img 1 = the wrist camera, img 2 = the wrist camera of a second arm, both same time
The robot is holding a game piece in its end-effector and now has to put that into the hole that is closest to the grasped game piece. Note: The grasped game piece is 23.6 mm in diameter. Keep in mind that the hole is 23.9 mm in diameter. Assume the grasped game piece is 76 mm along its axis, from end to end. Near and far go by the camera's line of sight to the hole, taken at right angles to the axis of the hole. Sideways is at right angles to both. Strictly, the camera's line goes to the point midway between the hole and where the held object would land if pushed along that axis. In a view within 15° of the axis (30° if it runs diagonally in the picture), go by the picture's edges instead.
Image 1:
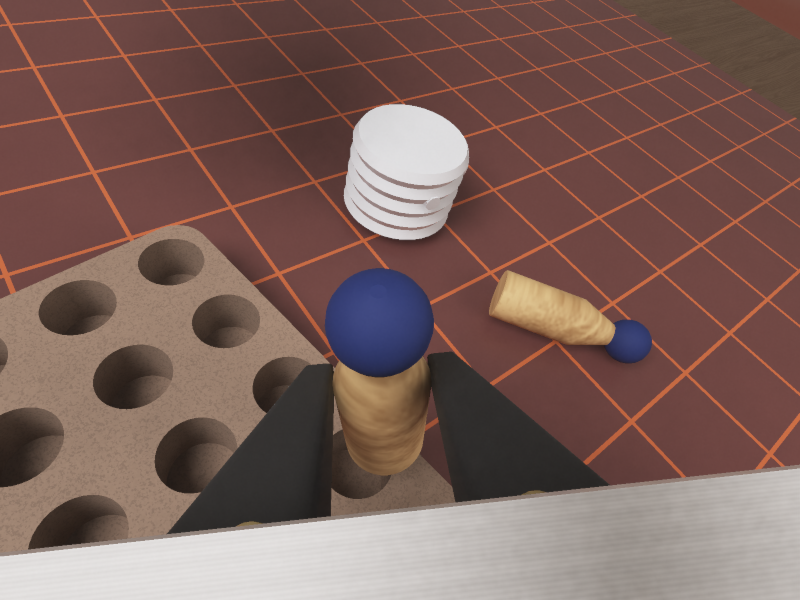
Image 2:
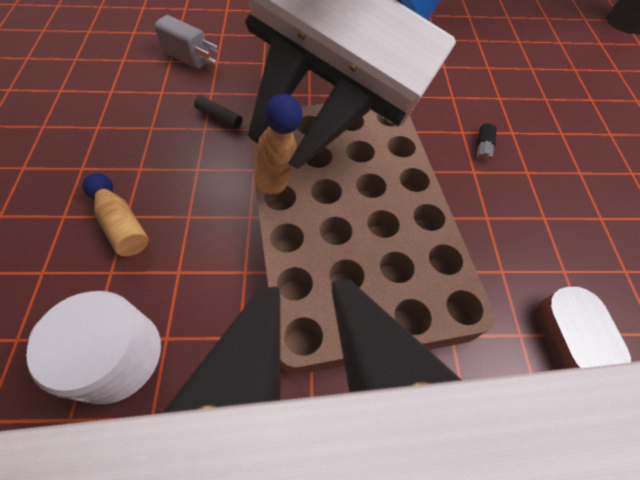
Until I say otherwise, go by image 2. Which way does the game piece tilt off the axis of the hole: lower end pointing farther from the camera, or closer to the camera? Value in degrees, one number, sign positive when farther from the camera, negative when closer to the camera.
5.9
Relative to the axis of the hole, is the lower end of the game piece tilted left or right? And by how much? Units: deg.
left, 10.1°
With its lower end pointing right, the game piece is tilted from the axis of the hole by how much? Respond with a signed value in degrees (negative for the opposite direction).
-10.1
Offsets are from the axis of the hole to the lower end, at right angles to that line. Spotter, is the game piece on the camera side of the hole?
No
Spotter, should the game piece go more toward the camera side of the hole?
Yes
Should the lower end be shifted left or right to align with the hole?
right
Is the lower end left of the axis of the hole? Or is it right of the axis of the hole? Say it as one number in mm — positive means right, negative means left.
-5.5
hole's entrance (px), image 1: x=357, y=461
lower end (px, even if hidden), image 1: x=384, y=436
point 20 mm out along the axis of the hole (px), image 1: x=366, y=438
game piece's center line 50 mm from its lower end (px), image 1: x=381, y=360
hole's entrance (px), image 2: x=280, y=197
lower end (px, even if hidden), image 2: x=270, y=180
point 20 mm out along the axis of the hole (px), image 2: x=278, y=180
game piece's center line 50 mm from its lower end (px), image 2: x=279, y=133
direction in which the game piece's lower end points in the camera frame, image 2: [-0.22, 0.41, 0.88]
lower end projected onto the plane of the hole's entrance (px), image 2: x=272, y=195
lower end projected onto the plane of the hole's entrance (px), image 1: x=374, y=456
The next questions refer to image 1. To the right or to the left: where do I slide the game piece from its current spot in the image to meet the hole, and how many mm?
To the left, 4.6 mm
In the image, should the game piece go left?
Yes
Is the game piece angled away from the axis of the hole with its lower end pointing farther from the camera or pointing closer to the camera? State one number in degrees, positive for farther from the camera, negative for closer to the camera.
6.9
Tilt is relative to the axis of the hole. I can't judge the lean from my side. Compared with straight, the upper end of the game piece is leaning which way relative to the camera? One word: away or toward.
toward
